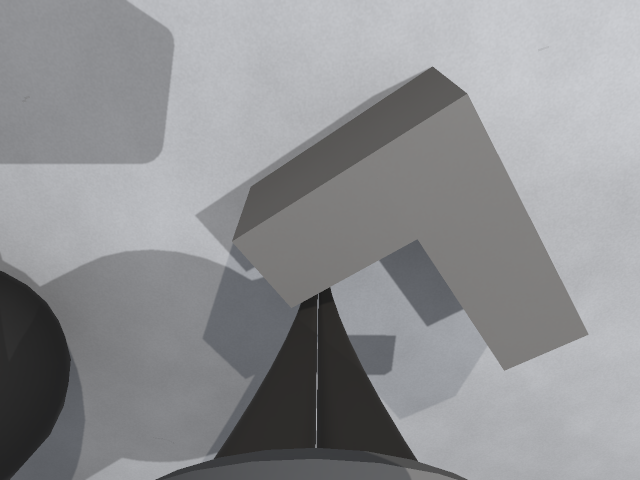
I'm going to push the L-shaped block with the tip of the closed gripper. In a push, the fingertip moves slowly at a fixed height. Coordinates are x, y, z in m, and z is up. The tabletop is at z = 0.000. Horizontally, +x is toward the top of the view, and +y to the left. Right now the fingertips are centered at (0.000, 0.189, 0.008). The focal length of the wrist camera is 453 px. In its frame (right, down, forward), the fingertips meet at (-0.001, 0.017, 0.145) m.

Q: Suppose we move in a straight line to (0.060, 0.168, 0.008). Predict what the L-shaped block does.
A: It slides, and turns clockwise by about 55° (seen from above).

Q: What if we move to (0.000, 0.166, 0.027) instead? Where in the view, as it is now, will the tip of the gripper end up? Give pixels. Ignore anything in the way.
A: (398, 332)

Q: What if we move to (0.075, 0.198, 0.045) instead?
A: (262, 64)

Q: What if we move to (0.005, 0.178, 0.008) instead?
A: (354, 281)
